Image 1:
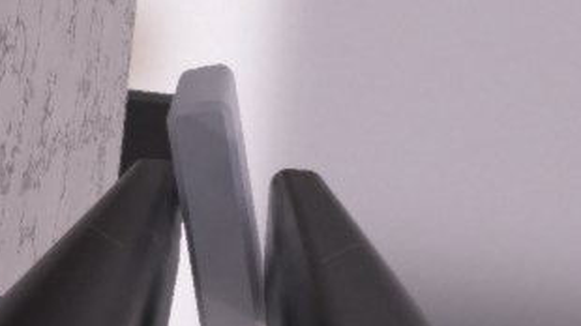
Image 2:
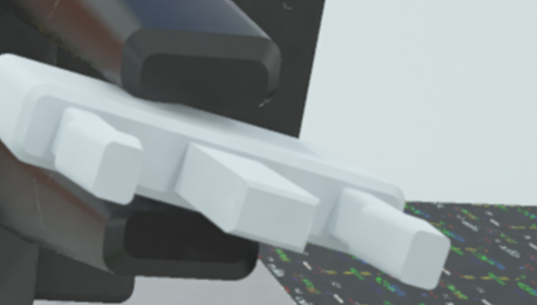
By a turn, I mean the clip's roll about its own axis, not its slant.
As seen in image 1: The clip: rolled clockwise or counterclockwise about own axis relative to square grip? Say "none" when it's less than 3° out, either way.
counterclockwise

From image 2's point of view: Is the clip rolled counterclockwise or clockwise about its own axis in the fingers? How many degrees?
clockwise, 12°

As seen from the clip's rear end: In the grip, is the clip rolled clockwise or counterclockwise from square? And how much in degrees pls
counterclockwise, 12°

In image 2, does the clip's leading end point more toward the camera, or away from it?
toward

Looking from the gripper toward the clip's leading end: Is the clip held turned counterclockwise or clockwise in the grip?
counterclockwise
